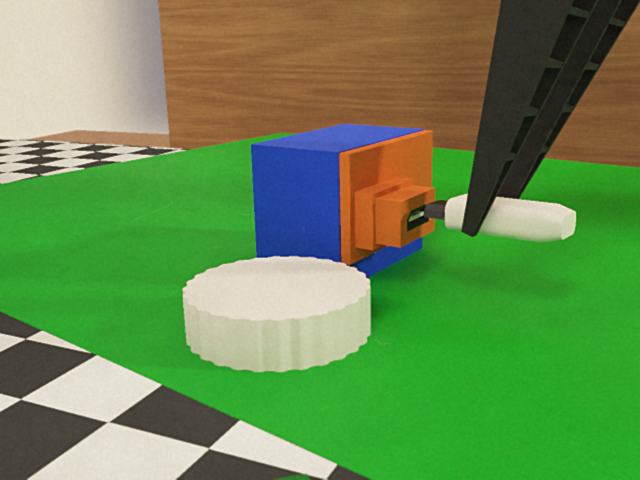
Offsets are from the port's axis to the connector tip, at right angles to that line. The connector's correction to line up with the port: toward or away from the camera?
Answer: Away
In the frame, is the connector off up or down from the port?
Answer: up
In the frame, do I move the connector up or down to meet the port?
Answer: down
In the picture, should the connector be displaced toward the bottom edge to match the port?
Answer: Yes
